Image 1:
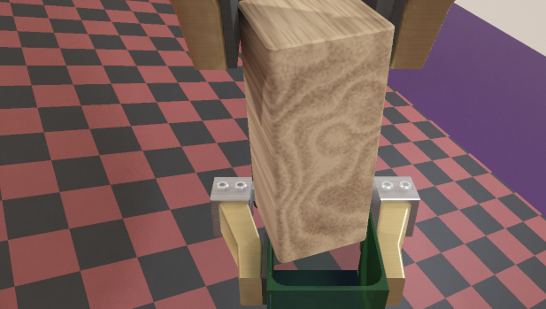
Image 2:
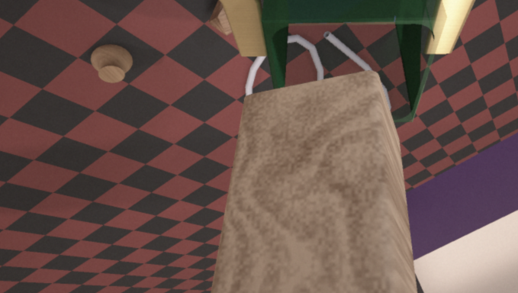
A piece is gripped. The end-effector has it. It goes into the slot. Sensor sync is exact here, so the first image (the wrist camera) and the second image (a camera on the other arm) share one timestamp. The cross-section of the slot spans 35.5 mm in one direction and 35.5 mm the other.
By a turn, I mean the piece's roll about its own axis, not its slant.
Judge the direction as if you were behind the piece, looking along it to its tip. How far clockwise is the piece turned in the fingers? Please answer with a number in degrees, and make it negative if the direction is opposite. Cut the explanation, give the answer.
-18
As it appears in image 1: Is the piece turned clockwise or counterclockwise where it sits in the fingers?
counterclockwise
